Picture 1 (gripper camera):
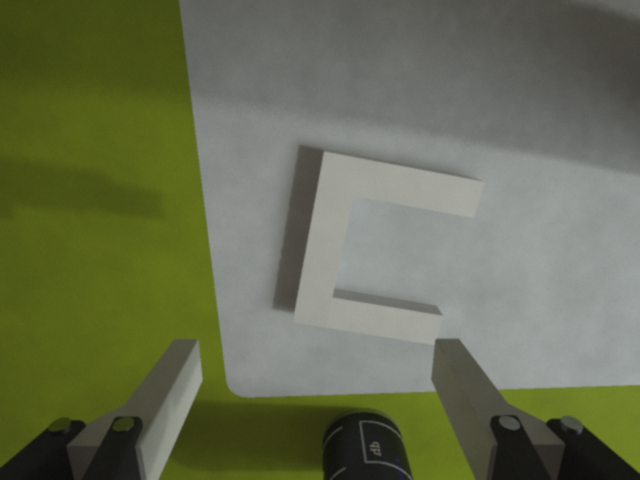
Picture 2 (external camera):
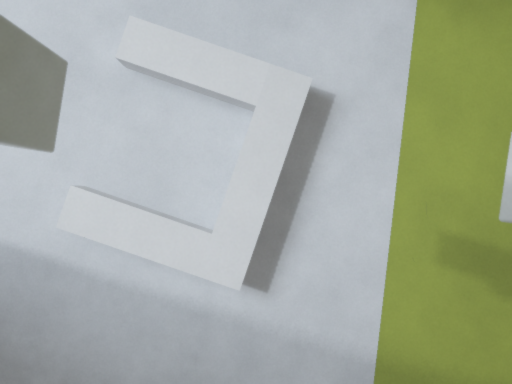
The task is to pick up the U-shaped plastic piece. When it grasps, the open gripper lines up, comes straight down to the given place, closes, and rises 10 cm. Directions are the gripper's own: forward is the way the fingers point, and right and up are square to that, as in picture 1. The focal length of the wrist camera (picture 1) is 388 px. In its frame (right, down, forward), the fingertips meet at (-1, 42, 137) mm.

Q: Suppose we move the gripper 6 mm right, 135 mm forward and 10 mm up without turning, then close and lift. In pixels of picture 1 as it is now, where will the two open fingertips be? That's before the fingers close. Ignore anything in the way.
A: (264, 229) and (385, 229)

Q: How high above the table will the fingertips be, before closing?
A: 5 mm

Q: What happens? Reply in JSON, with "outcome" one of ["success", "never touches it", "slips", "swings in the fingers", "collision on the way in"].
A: {"outcome": "success"}
